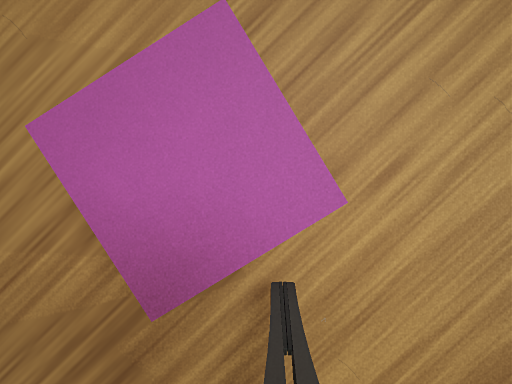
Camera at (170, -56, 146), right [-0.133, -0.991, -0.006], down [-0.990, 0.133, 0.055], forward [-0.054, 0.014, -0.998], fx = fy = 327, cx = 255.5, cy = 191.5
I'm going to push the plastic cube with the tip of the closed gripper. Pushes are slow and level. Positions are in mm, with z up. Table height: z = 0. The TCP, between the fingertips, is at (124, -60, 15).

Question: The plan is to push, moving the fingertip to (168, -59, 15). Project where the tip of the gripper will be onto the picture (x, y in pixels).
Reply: (267, 179)

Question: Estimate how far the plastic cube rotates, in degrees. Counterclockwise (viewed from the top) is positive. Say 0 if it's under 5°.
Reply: 18

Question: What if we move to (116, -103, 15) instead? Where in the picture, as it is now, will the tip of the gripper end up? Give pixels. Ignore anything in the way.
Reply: (391, 290)

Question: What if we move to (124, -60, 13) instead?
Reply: (282, 283)
